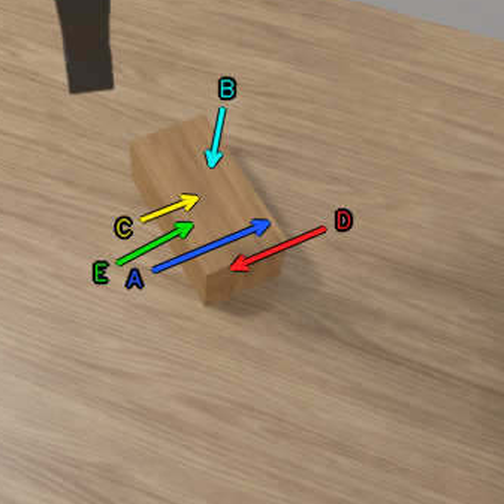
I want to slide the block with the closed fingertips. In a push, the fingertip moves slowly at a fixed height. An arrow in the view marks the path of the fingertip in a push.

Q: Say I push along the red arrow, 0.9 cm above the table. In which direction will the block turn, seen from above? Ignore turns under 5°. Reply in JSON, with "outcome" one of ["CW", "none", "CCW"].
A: {"outcome": "CW"}
